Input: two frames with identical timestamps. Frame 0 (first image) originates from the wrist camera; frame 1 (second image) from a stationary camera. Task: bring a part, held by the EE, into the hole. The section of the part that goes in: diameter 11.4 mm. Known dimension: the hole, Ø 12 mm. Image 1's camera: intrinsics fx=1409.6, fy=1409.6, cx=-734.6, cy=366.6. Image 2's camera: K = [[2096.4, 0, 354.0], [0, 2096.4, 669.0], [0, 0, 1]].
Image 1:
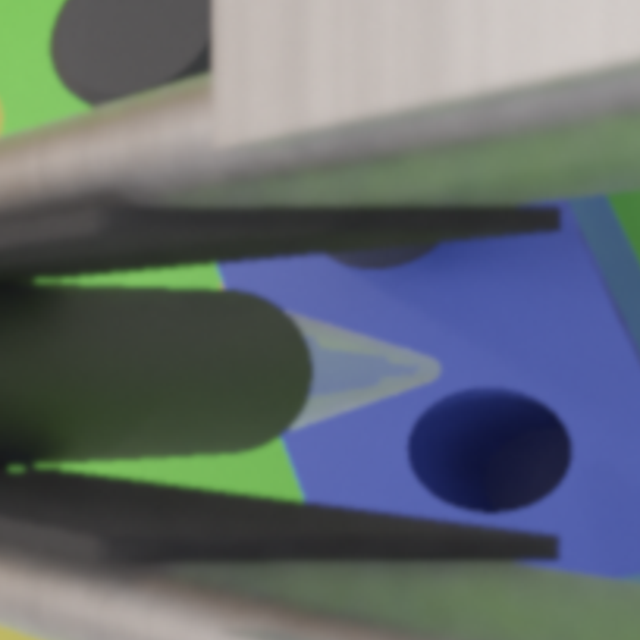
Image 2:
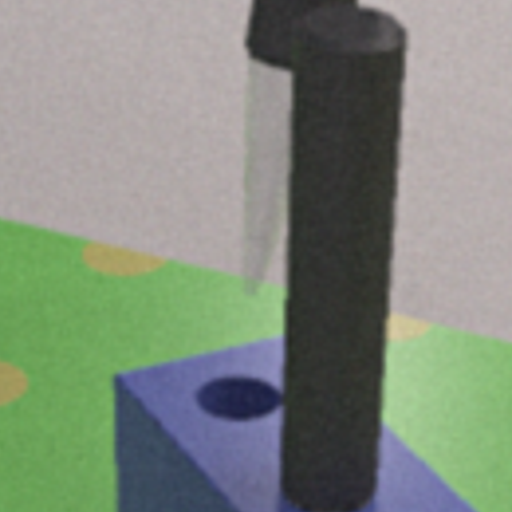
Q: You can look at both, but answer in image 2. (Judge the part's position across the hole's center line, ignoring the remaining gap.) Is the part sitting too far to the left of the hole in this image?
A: No
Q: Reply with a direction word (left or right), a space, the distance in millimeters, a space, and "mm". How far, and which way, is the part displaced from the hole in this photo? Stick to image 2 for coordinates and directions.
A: right 1 mm
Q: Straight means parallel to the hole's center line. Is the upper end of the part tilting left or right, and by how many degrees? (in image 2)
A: Right, 9 degrees
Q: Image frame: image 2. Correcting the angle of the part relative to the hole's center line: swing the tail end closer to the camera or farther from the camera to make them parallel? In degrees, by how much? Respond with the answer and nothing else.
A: 10 degrees closer
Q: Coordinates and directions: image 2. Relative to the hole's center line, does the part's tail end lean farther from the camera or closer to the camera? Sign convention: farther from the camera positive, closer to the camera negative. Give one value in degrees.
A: +10
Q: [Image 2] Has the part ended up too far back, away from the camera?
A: No
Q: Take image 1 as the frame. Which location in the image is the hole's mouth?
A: [486, 450]
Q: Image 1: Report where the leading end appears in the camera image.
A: [424, 369]
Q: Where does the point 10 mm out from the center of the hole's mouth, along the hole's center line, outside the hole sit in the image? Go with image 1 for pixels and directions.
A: [458, 436]
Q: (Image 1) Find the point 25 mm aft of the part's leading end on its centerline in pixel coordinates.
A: [263, 371]
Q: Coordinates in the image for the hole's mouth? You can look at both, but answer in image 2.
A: [238, 398]
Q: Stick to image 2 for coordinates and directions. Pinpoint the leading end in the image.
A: [250, 292]
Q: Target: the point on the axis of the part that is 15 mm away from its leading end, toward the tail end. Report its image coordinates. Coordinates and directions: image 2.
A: [271, 180]
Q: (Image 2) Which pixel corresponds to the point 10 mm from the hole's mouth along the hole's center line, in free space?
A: [239, 333]
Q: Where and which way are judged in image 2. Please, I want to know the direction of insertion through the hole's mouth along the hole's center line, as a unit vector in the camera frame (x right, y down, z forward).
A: [-0.05, 0.78, 0.62]
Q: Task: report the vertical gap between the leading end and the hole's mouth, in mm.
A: 19
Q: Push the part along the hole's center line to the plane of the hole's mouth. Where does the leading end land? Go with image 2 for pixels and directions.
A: [247, 416]
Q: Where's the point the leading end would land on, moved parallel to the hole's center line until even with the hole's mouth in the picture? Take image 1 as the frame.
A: [479, 399]
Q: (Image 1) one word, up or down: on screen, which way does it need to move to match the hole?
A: down
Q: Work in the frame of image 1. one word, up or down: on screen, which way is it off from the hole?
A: up
